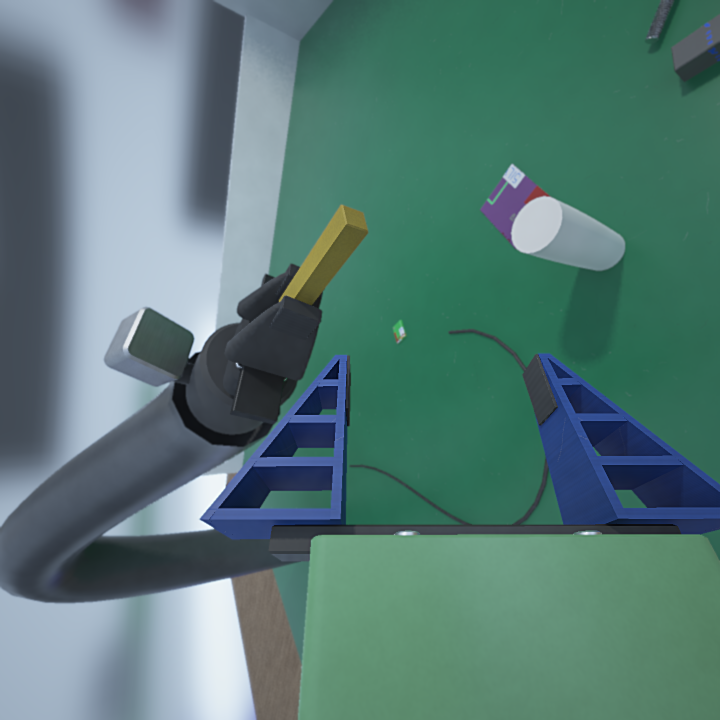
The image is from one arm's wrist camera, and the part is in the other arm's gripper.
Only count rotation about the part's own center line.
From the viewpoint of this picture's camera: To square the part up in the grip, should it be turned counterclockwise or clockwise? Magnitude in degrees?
clockwise, 15 degrees
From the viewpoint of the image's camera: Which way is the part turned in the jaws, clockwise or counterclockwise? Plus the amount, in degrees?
counterclockwise, 15 degrees
